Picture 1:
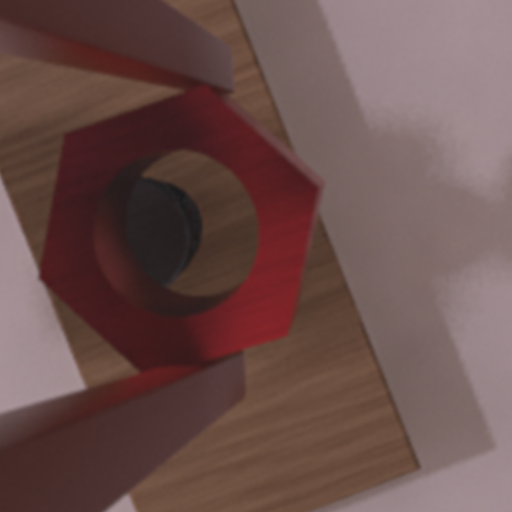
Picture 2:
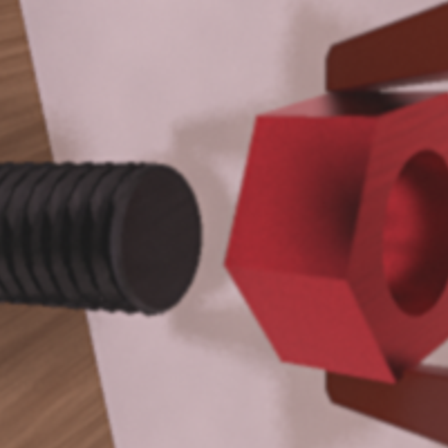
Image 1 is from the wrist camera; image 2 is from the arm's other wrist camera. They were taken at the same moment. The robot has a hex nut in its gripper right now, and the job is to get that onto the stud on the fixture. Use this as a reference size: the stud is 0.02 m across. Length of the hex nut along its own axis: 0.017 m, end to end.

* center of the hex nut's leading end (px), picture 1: [198, 222]
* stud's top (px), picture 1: [127, 239]
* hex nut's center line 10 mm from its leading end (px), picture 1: [185, 229]
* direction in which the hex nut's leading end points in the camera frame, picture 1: [0.15, -0.08, 0.99]
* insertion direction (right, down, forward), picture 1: [0.03, -0.03, 1.00]
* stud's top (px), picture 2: [164, 239]
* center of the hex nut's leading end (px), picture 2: [307, 222]
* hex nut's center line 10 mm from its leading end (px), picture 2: [373, 228]
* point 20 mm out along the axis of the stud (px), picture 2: [305, 244]
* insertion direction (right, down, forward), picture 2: [-0.90, -0.03, 0.44]
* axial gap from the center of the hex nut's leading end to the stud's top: 14.5 mm
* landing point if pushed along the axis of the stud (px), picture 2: [213, 220]
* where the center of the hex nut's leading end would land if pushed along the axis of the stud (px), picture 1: [202, 220]

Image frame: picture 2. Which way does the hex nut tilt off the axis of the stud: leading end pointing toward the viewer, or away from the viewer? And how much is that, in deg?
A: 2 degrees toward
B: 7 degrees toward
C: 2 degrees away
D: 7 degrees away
D

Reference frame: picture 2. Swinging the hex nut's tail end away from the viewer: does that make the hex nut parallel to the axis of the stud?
yes

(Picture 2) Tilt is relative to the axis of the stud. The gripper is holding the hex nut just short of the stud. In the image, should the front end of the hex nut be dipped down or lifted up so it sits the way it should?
down

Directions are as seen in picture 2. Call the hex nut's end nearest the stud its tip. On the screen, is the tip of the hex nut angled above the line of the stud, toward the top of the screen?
Yes

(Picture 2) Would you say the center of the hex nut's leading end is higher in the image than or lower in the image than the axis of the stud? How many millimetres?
2.7 mm higher

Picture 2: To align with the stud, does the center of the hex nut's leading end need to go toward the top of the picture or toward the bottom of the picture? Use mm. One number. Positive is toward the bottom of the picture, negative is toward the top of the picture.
2.7

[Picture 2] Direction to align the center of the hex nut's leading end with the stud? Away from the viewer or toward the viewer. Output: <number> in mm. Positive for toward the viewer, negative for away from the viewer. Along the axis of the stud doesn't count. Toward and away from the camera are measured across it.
11.7

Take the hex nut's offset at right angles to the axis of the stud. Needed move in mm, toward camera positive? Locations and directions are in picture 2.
11.7 mm

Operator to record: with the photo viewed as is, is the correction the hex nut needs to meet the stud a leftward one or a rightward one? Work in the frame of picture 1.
Leftward

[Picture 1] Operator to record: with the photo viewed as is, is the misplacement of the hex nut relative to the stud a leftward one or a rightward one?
Rightward
